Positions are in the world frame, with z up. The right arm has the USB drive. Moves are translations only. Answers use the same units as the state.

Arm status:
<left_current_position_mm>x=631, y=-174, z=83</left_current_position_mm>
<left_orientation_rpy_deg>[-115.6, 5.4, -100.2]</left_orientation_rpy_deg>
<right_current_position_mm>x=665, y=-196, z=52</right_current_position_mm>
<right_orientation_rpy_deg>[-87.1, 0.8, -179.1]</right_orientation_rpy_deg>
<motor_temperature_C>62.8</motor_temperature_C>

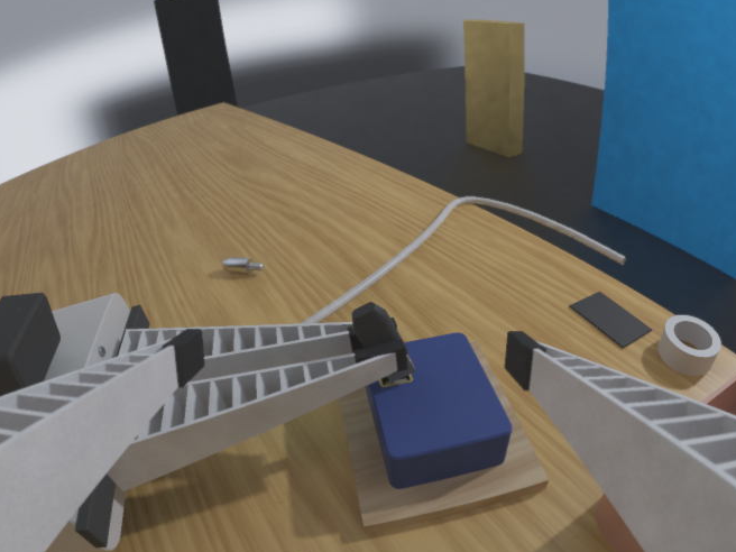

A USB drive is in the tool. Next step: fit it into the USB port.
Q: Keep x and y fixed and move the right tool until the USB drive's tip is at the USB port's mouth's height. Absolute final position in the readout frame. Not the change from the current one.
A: x=665, y=-196, z=49
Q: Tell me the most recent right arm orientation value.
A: [-87.1, 0.8, -179.1]
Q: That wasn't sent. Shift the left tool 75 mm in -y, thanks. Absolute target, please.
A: x=631, y=-249, z=83
